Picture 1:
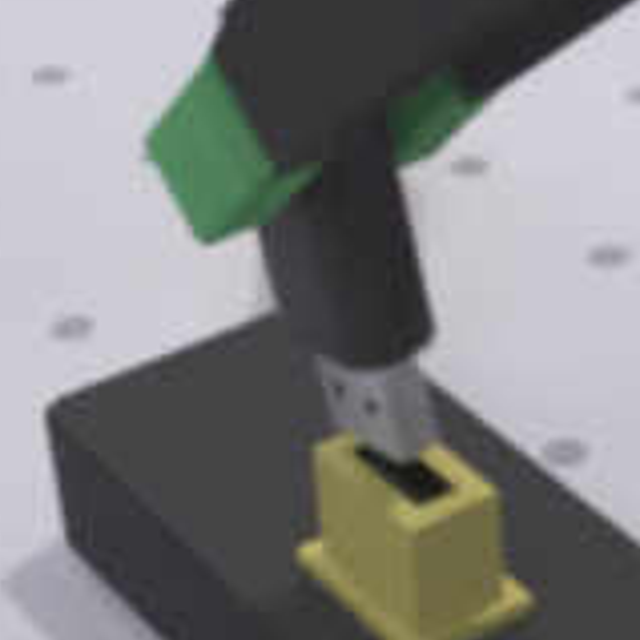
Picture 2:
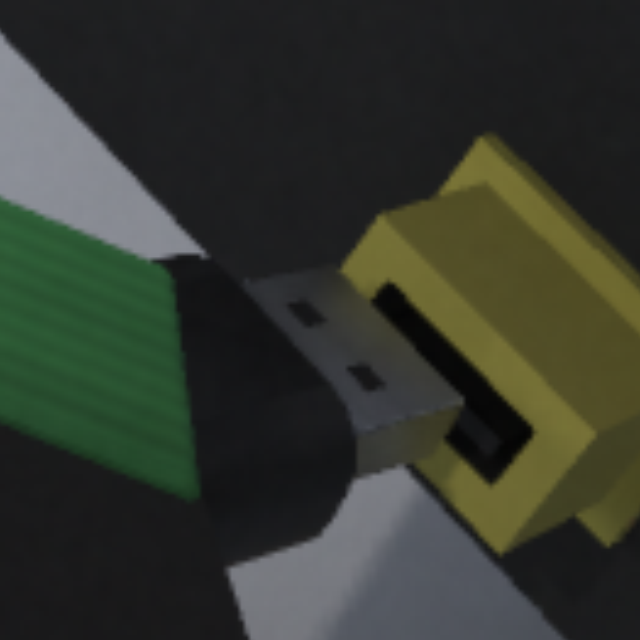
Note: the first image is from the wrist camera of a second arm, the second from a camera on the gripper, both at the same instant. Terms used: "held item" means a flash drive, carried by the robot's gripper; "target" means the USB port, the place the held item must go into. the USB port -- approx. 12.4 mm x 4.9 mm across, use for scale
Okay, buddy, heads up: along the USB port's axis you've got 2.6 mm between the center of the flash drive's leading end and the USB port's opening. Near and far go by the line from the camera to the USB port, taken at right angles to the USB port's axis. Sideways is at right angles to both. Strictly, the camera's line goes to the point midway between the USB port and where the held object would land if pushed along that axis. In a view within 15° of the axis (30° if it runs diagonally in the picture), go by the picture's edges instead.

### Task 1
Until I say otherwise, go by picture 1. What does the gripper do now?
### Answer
Tilt the flash drive's tail end 8° right and 3° closer to the camera, pivoting on its tip. Twist it 4° clockwise, as seen from its tail end. Move the flash drive 1.5 mm right and 2.4 mm closer to the camera. Then slide it straight in.
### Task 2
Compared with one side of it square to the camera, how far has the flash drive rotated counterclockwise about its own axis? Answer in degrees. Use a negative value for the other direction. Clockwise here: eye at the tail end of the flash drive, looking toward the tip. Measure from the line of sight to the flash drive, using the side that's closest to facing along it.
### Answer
29
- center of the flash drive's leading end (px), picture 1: [385, 435]
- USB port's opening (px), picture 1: [404, 469]
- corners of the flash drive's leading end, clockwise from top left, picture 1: [332, 426], [368, 406], [440, 444], [404, 466]
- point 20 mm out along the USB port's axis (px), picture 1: [389, 299]
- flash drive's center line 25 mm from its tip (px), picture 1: [330, 216]
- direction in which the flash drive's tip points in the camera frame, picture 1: [0.16, 0.84, 0.52]
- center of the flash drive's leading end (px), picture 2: [382, 357]
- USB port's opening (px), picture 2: [439, 382]
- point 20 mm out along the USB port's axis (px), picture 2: [253, 458]
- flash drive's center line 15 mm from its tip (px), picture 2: [210, 403]
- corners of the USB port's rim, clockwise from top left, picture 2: [387, 277], [537, 431], [491, 489], [345, 335]
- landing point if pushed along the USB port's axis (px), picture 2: [405, 348]
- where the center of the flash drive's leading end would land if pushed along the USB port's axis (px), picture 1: [387, 457]
